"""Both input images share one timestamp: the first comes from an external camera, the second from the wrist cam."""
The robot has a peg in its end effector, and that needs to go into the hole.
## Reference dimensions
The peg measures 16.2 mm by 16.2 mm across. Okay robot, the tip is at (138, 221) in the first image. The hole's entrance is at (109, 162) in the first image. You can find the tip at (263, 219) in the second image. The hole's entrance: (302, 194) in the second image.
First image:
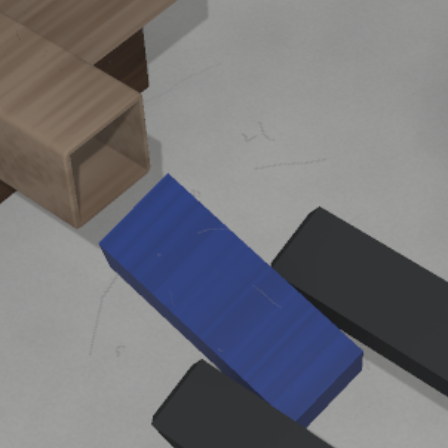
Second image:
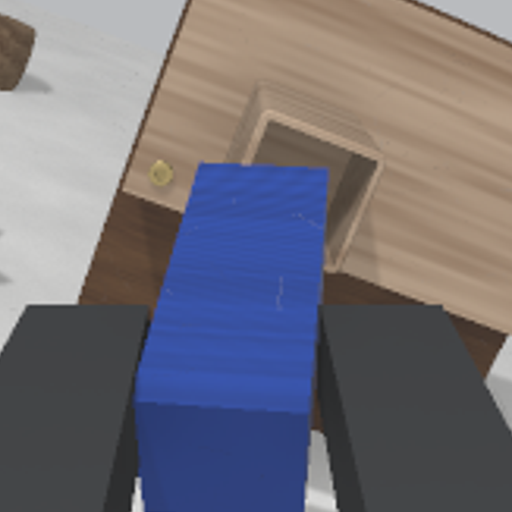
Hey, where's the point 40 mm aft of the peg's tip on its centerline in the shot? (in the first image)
(314, 383)

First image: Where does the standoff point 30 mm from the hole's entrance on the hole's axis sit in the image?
(242, 245)

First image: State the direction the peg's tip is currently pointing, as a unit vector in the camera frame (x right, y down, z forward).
[-0.71, -0.67, 0.23]

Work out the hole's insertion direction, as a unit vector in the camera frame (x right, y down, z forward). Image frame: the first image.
[-0.72, -0.49, 0.50]

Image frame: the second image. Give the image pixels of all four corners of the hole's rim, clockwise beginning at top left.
(268, 118), (379, 161), (333, 266), (225, 226)

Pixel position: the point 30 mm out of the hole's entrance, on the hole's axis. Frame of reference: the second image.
(320, 260)

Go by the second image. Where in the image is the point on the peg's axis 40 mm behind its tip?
(224, 444)

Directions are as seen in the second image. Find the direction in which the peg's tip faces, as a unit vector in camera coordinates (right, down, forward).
[0.12, -0.60, 0.79]

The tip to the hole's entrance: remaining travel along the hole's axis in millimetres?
11 mm

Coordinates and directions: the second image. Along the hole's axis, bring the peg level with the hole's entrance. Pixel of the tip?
(261, 197)

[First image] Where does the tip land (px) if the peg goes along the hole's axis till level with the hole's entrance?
(89, 190)

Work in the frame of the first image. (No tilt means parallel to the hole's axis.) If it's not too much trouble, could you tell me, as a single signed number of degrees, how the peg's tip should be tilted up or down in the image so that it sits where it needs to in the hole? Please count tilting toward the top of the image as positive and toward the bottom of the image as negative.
-10.2°

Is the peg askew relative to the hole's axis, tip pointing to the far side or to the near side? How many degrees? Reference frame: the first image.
Near side, 15.9 deg

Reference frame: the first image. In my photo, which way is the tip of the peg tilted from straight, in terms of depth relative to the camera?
Toward the camera

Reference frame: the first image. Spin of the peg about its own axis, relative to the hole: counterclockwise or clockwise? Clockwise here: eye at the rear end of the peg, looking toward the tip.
Counterclockwise
